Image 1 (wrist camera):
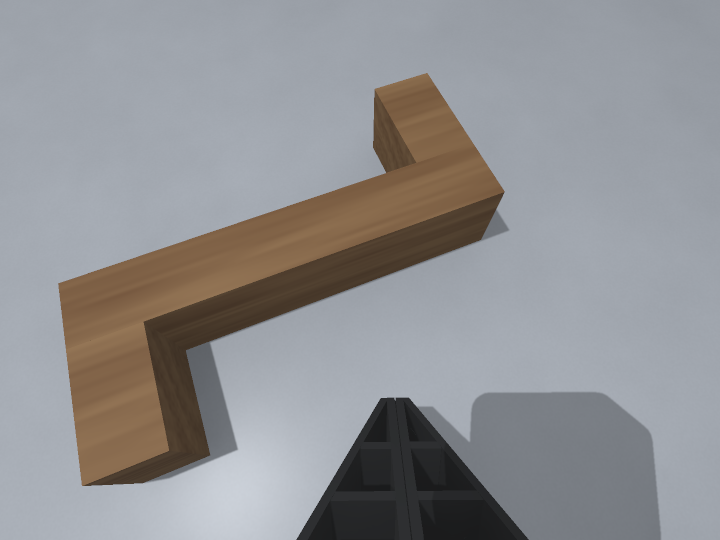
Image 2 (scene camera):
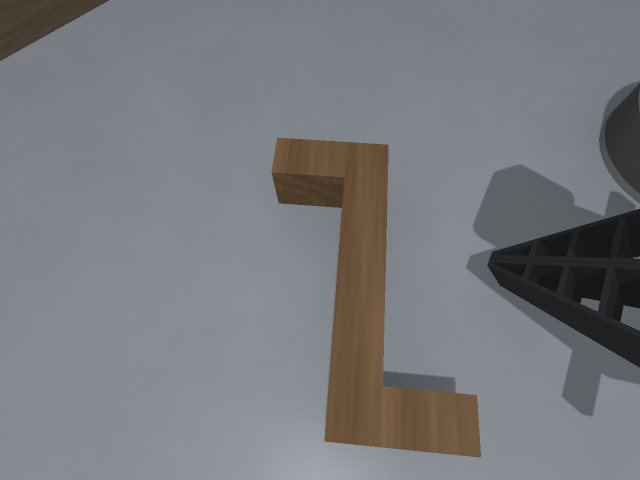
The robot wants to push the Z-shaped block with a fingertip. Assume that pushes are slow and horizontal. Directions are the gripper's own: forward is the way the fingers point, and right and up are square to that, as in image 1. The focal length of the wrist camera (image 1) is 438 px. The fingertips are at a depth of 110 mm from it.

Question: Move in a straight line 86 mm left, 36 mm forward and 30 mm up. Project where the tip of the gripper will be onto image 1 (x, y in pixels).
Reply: (97, 258)

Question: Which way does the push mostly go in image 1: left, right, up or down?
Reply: left

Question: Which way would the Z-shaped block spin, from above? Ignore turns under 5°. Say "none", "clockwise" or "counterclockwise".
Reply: clockwise

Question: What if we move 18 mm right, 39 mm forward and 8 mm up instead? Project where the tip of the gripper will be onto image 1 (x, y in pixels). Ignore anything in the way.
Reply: (442, 316)

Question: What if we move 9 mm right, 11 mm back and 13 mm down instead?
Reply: (434, 497)

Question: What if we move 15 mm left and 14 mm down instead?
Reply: (335, 463)
